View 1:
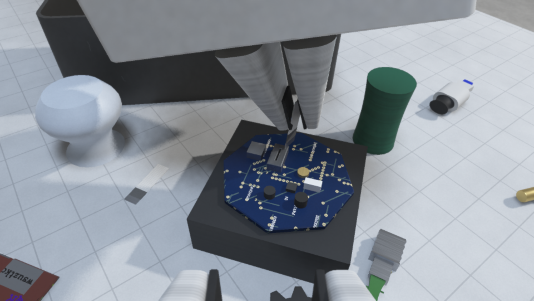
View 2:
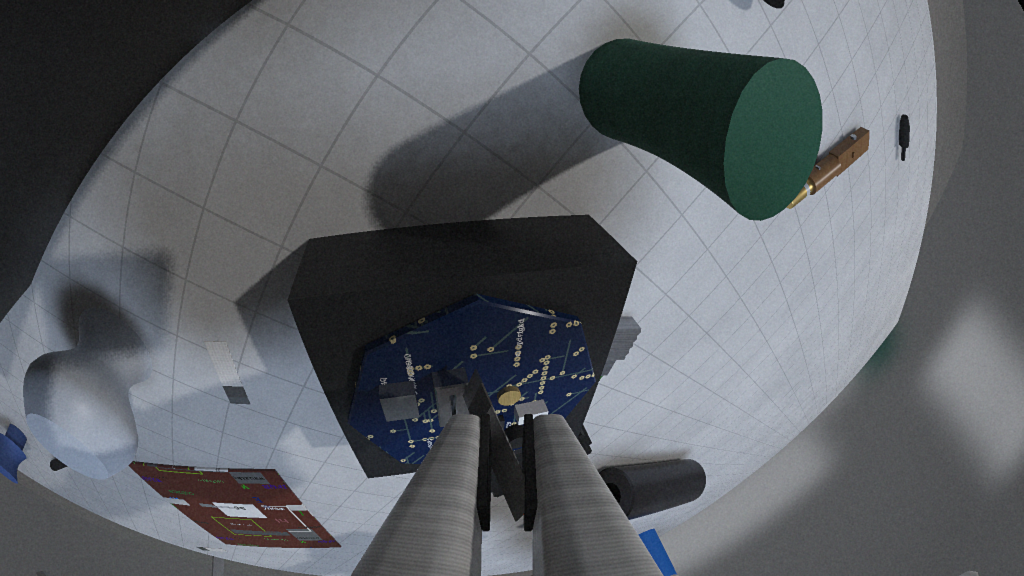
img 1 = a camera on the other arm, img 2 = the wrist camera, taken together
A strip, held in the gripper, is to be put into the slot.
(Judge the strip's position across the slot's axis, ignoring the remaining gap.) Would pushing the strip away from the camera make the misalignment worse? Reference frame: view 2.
No
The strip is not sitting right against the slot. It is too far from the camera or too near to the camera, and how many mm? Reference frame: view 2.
Too near to the camera, by 8 mm.
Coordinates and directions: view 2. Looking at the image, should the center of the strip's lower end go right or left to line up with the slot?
Left
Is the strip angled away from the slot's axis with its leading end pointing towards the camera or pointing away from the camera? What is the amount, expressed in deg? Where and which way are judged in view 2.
Towards, 1°
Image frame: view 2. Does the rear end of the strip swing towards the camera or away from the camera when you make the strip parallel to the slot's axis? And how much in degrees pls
Towards, 1°
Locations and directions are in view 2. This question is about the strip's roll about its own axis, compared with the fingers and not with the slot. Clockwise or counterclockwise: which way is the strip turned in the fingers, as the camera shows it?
clockwise
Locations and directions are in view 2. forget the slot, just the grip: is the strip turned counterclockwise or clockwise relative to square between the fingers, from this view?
clockwise
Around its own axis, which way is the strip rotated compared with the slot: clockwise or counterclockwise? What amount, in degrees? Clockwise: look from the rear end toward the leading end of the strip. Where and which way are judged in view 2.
Clockwise, 20°
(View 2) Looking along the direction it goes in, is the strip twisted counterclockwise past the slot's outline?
No.
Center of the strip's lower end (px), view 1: [289, 144]
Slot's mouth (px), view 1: [278, 154]
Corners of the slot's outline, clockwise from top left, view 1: [279, 148], [281, 148], [276, 160], [274, 159]
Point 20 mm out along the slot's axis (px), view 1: [280, 125]
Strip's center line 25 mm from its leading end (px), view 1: [297, 108]
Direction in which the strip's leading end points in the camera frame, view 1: [-0.12, 0.69, 0.72]
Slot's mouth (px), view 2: [453, 407]
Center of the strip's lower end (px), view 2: [469, 382]
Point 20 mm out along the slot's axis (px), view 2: [472, 483]
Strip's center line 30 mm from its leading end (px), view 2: [522, 505]
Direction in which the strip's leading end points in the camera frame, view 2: [-0.36, -0.58, 0.73]
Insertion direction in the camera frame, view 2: [-0.27, -0.59, 0.76]
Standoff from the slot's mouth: 0.000 m
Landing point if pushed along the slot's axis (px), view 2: [469, 381]
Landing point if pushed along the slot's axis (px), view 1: [289, 144]
